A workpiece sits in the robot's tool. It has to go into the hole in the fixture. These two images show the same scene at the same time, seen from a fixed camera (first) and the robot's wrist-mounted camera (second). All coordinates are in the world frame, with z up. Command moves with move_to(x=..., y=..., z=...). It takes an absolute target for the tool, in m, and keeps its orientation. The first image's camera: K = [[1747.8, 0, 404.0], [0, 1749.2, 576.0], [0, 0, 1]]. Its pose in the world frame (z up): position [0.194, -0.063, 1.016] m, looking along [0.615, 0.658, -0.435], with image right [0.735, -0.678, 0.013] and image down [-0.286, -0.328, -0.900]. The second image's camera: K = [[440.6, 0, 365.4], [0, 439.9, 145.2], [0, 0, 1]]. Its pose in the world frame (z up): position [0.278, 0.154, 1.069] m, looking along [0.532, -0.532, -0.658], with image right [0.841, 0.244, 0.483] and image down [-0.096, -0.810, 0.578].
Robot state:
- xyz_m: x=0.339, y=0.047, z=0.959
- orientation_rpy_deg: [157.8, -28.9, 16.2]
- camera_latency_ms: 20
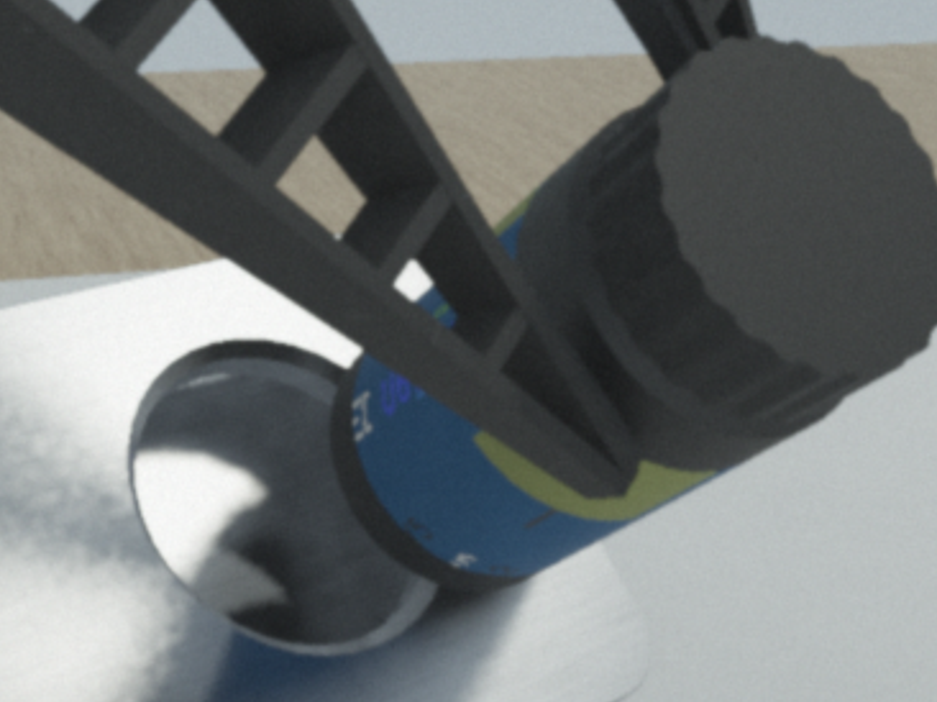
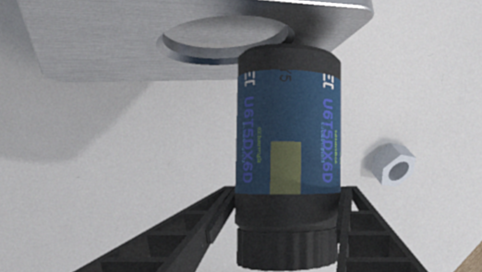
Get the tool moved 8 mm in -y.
move_to(x=0.339, y=0.039, z=0.959)
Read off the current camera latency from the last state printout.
20 ms
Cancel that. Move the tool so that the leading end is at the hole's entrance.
move_to(x=0.316, y=0.052, z=0.959)
